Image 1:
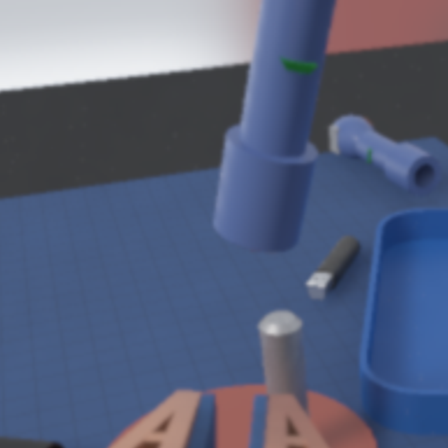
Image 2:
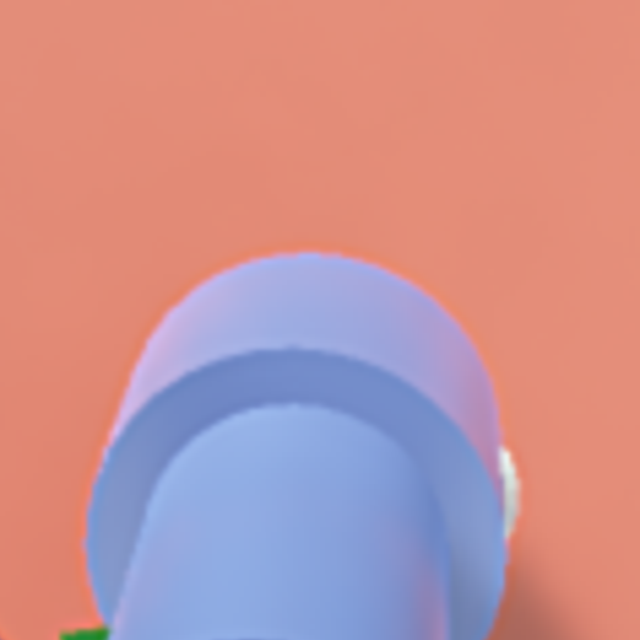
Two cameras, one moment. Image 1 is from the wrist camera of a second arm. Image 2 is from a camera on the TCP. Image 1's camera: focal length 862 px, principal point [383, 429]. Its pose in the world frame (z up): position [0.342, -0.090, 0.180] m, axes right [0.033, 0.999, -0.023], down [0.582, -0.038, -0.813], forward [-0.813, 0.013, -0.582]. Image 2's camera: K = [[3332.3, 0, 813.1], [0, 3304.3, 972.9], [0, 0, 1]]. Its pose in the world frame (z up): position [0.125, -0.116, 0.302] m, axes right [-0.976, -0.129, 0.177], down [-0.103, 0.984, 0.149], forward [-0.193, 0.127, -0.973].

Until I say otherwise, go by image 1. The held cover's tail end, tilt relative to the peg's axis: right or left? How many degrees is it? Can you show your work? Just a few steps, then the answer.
Leading end at [256, 231]
50 mm back along its center line: [291, 40]
If it were straight, that would be at [233, 31]
The difference has a component of 56.6 px right
At about 4.23 px/mm, that's 56.6 / 4.23 = 13.4 mm
Its tail end leans asin(13.4 / 50) = 16° that way, so its leading end points left
Answer: Right, 16 degrees
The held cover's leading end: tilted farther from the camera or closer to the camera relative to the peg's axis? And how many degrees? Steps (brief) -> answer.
If it were straight, the held cover would be seen about 68° from end-on
It's seen about 64° from end-on
Its tail end leans 68 - 64 = 4° closer to the camera, so its leading end points farther from the camera
Answer: Farther, 4 degrees
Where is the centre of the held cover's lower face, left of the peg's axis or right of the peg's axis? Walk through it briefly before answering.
Leading end at [256, 231], peg at [279, 318]
Gap along the axis ≈ 31.7 mm
Pushed straight on, it lands at [268, 334]
Its miss has a component of 13.0 px left
Scale that way ≈ 3.38 px/mm
Offset = 13.0 / 3.38 = 3.8 mm
Answer: Left
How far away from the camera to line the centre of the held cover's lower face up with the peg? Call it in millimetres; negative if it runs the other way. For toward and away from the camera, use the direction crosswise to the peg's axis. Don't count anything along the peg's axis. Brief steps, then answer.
Leading end at [256, 231], peg at [279, 318]
Gap along the axis ≈ 31.7 mm
Pushed straight on, it lands at [268, 334]
Its miss has a component of 15.3 px closer to the camera
Scale that way ≈ 1.62 px/mm
Offset = 15.3 / 1.62 = 9.4 mm
Answer: 9.4
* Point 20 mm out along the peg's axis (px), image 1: [273, 256]
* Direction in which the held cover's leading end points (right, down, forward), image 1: [-0.25, 0.77, 0.59]
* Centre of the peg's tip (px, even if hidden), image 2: [433, 495]
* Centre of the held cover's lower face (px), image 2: [314, 437]
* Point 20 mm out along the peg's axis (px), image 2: [452, 498]
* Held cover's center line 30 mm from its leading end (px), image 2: [292, 580]
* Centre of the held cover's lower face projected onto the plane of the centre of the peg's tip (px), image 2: [300, 441]
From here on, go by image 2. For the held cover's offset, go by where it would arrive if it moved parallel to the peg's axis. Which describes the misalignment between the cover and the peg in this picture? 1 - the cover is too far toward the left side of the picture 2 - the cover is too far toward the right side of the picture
1
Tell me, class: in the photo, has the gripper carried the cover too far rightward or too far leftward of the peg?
It has carried it too far leftward.
